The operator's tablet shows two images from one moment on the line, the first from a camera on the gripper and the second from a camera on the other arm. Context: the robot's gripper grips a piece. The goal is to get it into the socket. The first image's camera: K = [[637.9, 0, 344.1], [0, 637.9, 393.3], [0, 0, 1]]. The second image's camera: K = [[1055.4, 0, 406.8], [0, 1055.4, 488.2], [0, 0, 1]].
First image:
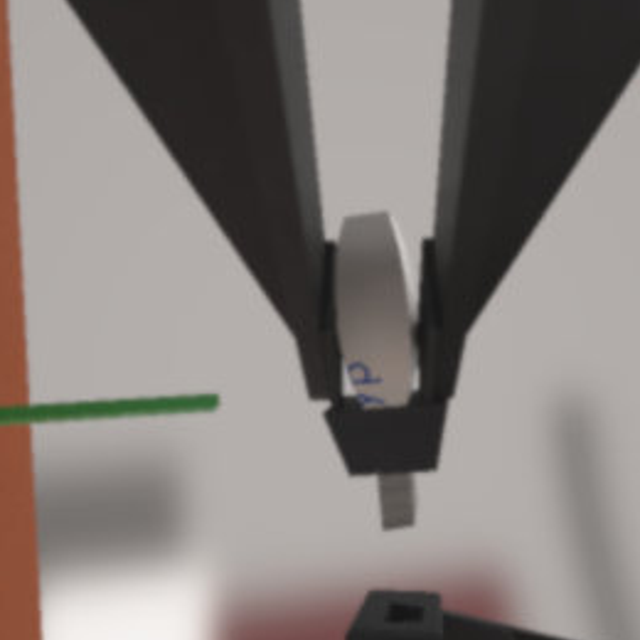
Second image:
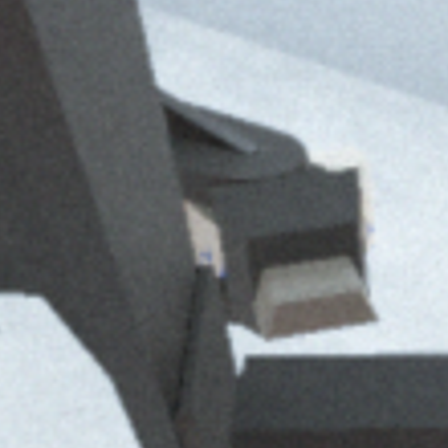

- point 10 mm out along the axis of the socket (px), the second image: (384,356)
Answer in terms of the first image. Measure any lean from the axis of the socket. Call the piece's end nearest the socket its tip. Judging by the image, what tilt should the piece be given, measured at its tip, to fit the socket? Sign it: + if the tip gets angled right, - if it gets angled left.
-5.5°
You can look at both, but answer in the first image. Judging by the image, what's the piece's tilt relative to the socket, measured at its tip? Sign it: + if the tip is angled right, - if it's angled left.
5.5°
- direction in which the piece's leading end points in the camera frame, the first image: [0.11, 0.99, 0.12]
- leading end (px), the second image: (321,314)
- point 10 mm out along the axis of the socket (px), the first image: (404,565)
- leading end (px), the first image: (401,516)
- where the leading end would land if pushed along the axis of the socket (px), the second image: (311,402)
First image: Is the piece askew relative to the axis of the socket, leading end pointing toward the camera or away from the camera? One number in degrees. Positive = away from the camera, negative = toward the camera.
13.8
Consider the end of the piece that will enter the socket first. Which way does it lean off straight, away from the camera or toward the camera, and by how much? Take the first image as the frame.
Away from the camera, 13.8°
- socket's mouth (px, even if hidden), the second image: (383,400)
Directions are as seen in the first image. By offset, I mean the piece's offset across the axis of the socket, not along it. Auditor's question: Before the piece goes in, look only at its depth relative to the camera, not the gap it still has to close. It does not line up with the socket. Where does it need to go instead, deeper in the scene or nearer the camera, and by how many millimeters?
Deeper in the scene, 9.4 mm
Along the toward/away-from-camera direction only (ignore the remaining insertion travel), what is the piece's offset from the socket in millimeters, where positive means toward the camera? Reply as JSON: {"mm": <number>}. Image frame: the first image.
{"mm": 9.4}
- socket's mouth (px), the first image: (404,612)
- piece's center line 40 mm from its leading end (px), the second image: (280,211)
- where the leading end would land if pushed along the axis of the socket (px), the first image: (401,622)
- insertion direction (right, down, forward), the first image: [-0.01, 0.99, -0.11]
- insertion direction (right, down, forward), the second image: [0.00, 0.67, -0.74]
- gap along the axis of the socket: 21.2 mm
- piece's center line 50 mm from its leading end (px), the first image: (377,273)
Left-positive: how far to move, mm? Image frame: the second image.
-9.3 mm
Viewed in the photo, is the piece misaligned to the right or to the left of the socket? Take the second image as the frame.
Left
